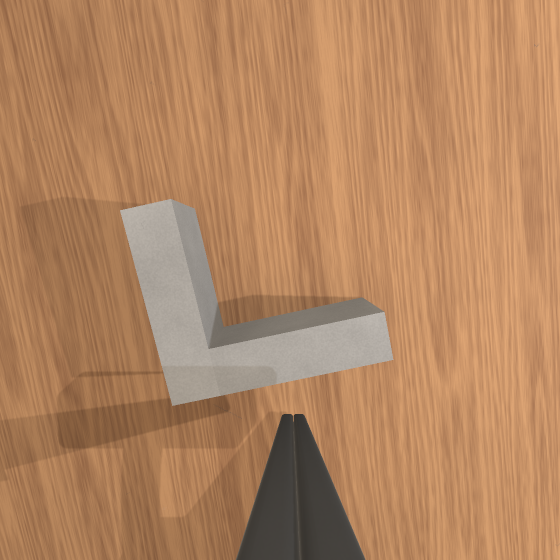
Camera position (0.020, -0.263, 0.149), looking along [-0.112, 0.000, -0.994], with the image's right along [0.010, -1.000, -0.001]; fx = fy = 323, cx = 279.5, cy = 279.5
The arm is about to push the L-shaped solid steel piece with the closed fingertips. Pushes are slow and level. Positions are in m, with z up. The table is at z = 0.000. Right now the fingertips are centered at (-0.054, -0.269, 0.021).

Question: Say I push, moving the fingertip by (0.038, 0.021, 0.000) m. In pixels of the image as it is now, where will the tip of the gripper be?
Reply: (242, 333)

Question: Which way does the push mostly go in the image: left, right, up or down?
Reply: up

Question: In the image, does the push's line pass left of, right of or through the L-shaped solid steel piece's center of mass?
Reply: Through it

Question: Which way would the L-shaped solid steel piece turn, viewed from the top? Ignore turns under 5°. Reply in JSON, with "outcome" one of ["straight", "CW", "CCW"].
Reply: {"outcome": "straight"}
